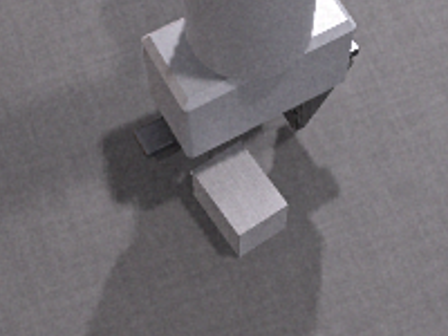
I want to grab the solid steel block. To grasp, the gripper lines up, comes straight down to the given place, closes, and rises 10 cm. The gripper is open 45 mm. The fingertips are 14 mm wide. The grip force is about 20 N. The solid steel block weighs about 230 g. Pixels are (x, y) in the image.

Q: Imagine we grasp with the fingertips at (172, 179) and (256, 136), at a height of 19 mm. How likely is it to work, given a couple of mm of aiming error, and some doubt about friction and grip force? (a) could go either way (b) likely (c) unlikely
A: a
